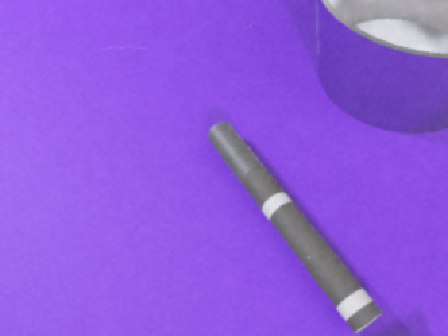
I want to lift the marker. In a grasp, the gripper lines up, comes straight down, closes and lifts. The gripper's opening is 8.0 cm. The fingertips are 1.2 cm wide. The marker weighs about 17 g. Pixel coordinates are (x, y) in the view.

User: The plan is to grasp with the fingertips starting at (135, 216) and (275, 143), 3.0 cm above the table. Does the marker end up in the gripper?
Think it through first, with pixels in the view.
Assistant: Way in: clear.
Between the pads: nothing. They close 1.4 cm short of it.
Answer: No
